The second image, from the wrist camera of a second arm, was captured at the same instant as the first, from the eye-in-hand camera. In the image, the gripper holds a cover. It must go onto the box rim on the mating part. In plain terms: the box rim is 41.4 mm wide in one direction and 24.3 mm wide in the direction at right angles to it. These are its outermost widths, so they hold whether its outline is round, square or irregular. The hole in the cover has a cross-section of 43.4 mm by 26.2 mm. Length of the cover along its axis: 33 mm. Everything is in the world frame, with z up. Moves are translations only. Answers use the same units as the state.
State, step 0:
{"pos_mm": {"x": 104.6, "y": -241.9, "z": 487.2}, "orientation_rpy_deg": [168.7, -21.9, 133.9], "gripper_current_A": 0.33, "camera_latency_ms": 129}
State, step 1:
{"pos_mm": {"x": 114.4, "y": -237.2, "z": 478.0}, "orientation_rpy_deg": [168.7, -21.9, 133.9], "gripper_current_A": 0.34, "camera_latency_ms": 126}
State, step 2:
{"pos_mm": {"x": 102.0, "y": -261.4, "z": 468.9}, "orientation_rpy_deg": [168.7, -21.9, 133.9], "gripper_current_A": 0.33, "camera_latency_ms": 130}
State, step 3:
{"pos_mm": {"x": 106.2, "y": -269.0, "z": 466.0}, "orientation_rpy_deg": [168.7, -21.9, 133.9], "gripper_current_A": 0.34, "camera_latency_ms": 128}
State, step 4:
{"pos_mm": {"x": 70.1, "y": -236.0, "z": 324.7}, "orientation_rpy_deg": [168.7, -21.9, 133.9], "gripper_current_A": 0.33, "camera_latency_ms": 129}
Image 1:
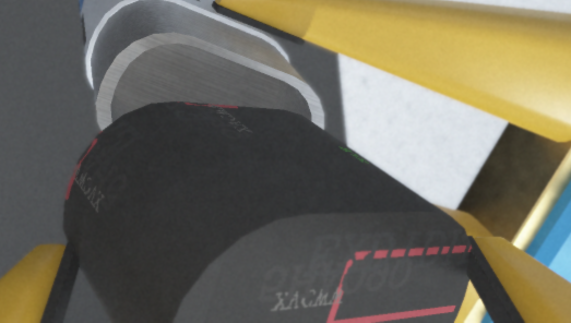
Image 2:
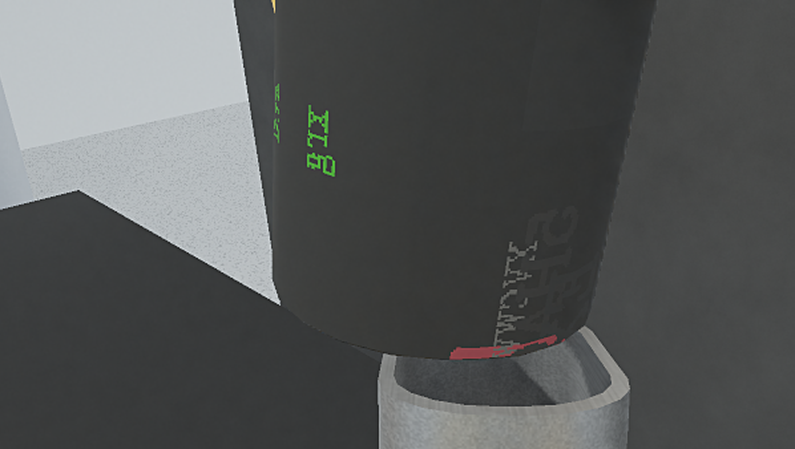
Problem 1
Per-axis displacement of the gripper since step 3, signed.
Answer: {"x": -36.1, "y": 33.0, "z": -141.3}
